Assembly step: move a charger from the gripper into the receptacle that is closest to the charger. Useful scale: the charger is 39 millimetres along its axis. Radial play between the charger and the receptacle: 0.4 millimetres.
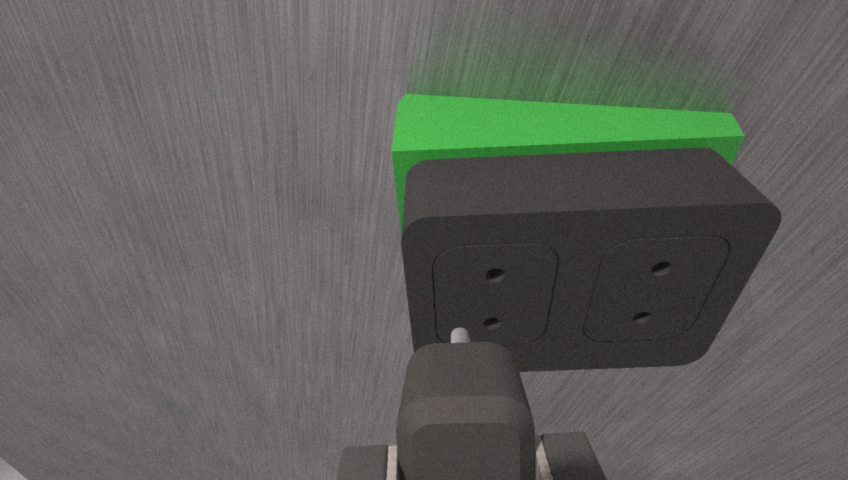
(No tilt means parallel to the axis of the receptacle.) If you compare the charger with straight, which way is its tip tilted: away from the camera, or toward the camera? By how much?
Away from the camera, 26 degrees
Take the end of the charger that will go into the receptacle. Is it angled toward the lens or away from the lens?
Away from the lens
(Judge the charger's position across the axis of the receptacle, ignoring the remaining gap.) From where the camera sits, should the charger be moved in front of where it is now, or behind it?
in front
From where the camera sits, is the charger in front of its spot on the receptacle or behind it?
behind
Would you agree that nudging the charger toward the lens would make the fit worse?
No
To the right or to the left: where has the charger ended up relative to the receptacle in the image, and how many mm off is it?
To the left, 10 mm
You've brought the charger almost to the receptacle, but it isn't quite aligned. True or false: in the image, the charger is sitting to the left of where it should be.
True
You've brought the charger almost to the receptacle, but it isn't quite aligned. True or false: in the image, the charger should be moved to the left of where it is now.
False
